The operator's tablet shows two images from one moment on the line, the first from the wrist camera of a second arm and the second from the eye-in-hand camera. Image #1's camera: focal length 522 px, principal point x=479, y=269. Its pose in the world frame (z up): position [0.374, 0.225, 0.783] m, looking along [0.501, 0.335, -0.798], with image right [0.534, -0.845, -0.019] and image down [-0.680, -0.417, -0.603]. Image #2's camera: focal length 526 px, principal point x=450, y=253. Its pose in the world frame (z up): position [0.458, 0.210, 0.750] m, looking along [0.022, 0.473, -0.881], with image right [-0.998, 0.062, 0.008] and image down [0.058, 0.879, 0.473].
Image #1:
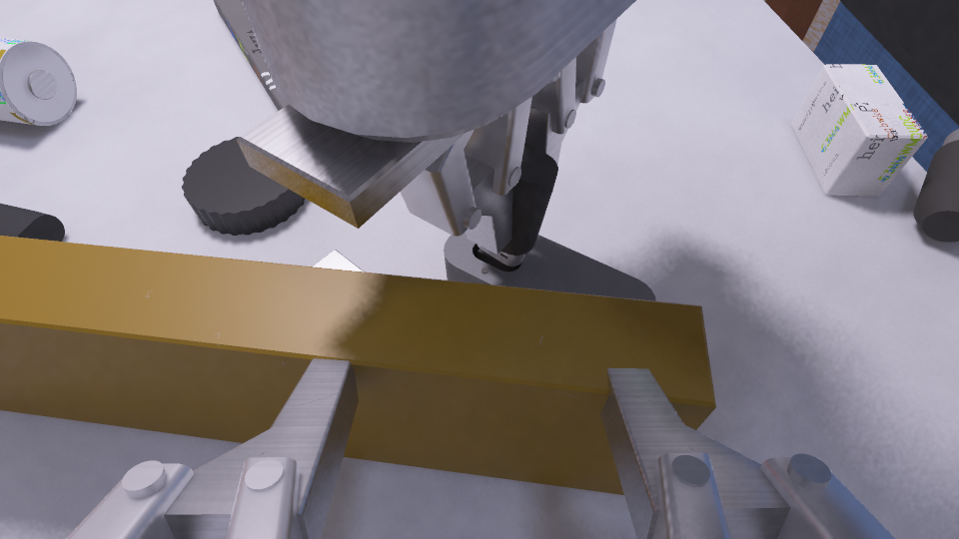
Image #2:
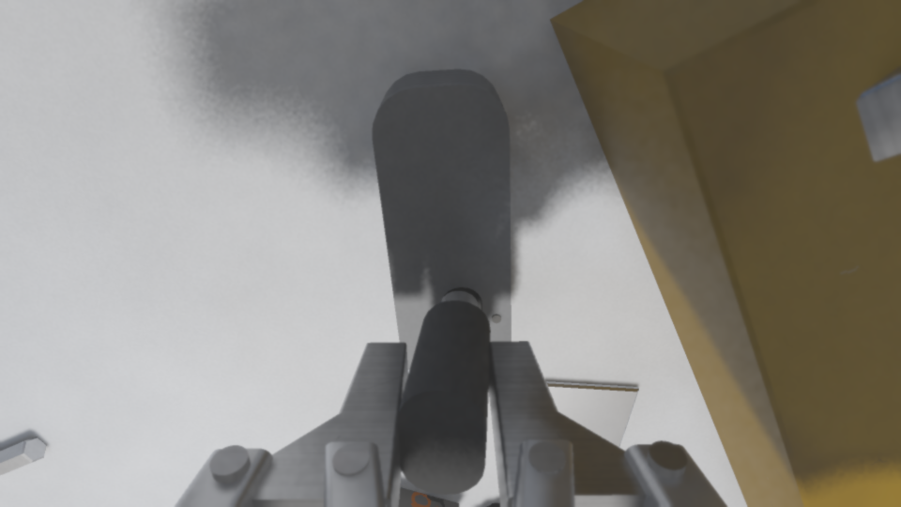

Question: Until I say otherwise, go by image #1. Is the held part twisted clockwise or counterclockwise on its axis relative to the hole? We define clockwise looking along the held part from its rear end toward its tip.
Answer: clockwise

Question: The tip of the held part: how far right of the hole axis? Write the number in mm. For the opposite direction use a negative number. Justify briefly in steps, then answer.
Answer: Tip at x=500, y=249, hole at x=497, y=255
Gap along the axis ≈ 2.3 mm
Pushed straight in, it lands at x=499, y=254
Its miss has a component of 2.8 px right
Scale that way ≈ 3.34 px/mm
Offset = 2.8 / 3.34 = 0.8 mm
So: 0.8

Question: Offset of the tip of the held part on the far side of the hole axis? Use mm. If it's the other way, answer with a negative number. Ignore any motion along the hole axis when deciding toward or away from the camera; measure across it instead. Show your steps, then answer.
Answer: Image #1: tip at x=500, y=249, hole at x=497, y=255
Image #2: tip at x=459, y=324, hole at x=462, y=320
Let g be the gap along the axis, d the offset away from image #1's camera, and s the offset to the right in image #1
s ≈ 0.9 mm
In image #1 it looks 1.7 mm out along the axis: 0.62 g + 0.78 d = 1.7
In image #2 it looks -0.7 mm across the axis (right is positive): -0.86 d - 0.51 s = -0.7
Solving: g = 2.4 mm, d = 0.3 mm
So: 0.3

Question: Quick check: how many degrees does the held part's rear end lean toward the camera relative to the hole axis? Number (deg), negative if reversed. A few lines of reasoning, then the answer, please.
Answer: If it were straight, the held part would be seen about 39° from end-on
It's seen about 41° from end-on
Its rear end leans 41 - 39 = 2° away from the camera, so its tip points toward the camera
So: -2

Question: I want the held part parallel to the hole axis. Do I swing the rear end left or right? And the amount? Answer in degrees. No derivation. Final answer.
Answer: left, 8 deg
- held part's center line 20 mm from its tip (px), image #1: x=511, y=201
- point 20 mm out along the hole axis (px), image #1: x=497, y=208
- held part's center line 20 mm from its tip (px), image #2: x=450, y=383
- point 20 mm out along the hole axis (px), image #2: x=465, y=387
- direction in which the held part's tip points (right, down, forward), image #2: [0.09, -0.37, 0.92]
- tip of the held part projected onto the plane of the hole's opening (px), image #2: x=458, y=318

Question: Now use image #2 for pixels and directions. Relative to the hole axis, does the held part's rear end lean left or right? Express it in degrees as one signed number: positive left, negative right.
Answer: 5

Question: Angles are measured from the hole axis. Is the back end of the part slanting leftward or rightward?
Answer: It slants leftward.
